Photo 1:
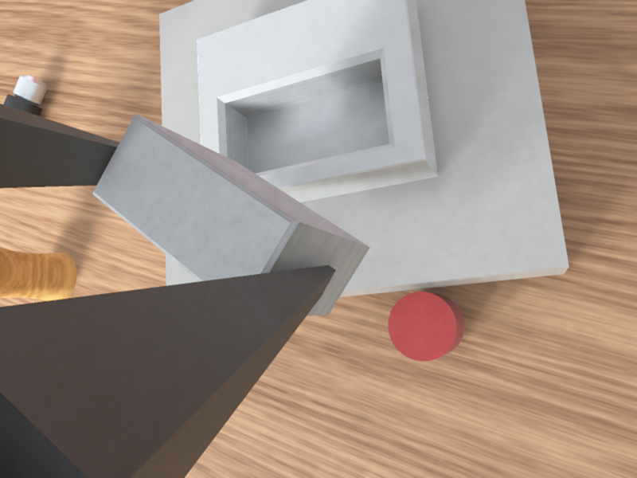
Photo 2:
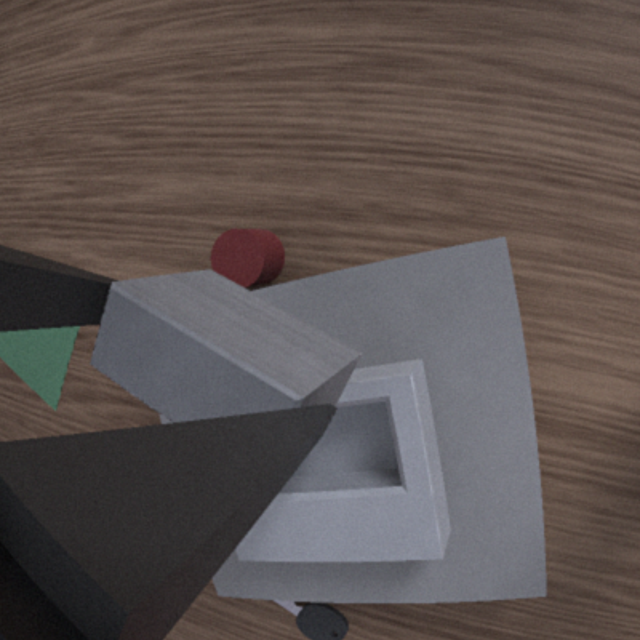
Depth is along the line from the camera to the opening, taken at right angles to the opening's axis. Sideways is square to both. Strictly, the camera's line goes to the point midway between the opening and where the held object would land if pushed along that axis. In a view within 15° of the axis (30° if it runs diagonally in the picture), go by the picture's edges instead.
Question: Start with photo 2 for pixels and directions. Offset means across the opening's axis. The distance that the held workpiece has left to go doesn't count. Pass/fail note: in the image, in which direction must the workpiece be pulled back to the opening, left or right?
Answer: Right

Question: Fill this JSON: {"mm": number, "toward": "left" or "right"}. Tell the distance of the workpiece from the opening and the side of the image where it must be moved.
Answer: {"mm": 6.4, "toward": "right"}

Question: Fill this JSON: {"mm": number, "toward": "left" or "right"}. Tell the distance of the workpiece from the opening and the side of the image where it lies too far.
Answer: {"mm": 6.4, "toward": "left"}

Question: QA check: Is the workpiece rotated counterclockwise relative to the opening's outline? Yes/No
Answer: No

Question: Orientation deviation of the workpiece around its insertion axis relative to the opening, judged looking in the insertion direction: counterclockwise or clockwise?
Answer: clockwise

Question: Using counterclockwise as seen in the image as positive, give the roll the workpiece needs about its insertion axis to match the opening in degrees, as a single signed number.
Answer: 39

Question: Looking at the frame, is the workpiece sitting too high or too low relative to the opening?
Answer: Too high

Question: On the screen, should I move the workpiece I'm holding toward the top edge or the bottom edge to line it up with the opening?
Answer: bottom

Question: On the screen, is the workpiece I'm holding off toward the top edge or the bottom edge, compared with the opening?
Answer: top
